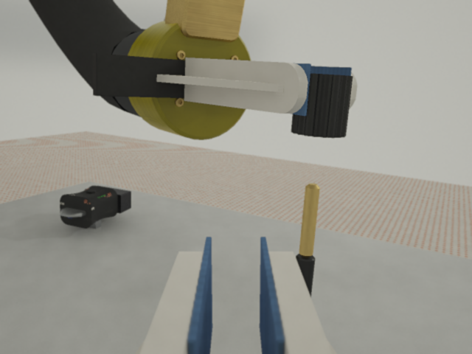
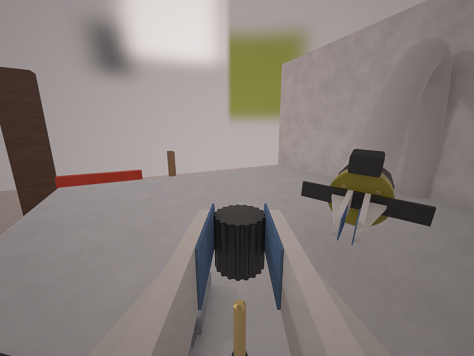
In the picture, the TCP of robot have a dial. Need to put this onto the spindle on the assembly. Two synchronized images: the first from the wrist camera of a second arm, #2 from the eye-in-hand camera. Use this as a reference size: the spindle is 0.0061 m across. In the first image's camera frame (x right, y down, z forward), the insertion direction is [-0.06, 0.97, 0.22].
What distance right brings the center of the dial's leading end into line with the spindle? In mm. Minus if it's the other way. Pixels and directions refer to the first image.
0.0
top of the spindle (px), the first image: [313, 184]
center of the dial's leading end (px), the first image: [318, 134]
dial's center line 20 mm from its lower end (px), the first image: [323, 83]
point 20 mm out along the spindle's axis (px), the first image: [317, 136]
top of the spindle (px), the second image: [239, 302]
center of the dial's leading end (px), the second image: [239, 263]
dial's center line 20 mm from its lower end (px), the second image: [239, 221]
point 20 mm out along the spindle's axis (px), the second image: [239, 264]
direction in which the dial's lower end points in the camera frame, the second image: [0.00, 0.98, 0.22]
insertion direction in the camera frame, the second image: [0.00, 0.98, 0.22]
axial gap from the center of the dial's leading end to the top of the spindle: 20.8 mm
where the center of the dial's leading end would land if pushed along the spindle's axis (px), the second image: [239, 302]
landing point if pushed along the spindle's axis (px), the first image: [313, 184]
